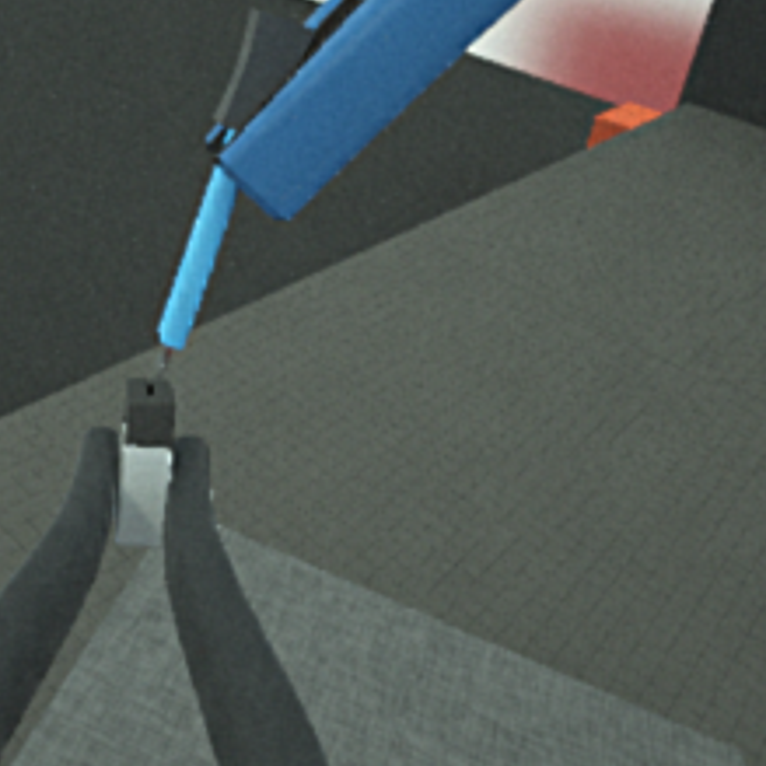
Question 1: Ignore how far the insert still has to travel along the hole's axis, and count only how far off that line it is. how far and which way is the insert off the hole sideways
1 mm right
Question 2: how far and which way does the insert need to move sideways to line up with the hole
1 mm left
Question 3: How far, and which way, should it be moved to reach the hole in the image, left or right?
1 mm left
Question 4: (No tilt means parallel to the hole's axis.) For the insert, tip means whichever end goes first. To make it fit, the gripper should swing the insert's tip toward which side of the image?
Right
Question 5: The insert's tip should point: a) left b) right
b
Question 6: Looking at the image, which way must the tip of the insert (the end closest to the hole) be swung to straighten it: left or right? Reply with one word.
right
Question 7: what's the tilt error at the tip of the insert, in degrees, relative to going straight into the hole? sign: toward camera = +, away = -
-3°
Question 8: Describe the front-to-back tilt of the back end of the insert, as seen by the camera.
Leaning toward the camera
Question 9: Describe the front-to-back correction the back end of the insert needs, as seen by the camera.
Leaning away from the camera
